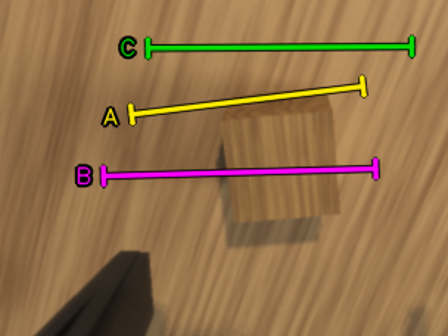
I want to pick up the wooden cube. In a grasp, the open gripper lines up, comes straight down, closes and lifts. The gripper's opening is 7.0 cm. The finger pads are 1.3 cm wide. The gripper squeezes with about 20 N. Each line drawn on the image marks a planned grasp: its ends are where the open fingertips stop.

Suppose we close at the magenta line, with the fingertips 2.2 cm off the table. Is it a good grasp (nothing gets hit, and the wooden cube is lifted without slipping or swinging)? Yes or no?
Yes
